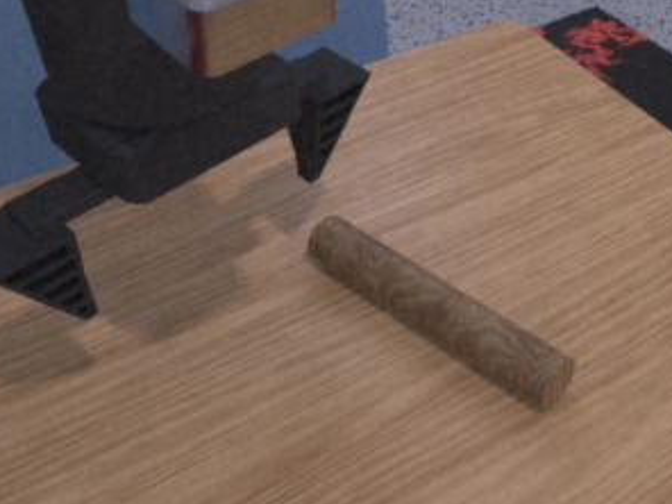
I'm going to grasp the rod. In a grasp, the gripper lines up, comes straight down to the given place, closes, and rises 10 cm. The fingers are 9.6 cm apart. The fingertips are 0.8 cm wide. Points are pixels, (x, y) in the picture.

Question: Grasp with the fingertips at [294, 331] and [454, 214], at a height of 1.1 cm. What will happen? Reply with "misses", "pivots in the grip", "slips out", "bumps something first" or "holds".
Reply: holds
